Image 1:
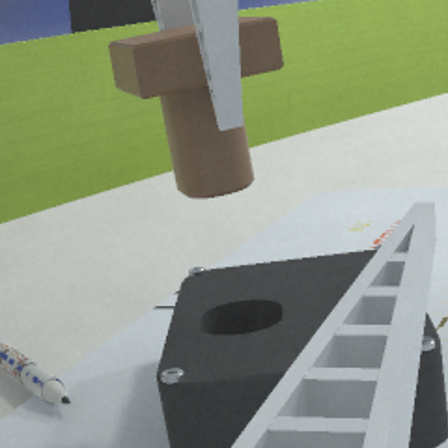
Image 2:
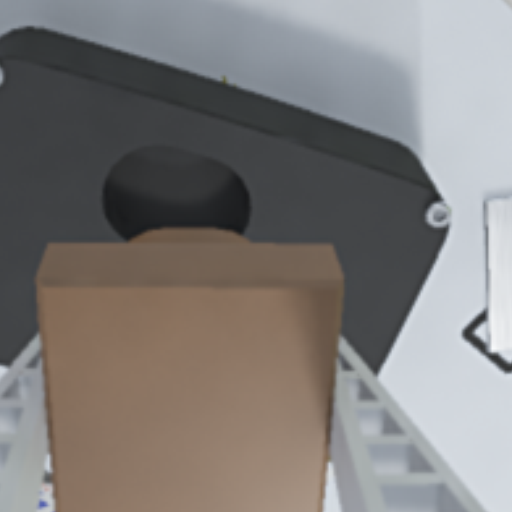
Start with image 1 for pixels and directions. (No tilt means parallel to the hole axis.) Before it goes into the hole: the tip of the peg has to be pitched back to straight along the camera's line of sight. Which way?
Toward the lens
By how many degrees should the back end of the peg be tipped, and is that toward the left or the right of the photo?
4°, toward the right.
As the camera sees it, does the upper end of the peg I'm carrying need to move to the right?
Yes
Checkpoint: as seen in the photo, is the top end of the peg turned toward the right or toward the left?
left
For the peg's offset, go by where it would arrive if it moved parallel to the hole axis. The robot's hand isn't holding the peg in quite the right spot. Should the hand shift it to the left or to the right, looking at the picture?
It should shift it to the right.
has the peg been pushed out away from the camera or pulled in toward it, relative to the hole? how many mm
pushed out away from the camera, 2.2 mm
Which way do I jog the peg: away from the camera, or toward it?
toward
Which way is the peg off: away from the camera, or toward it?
away
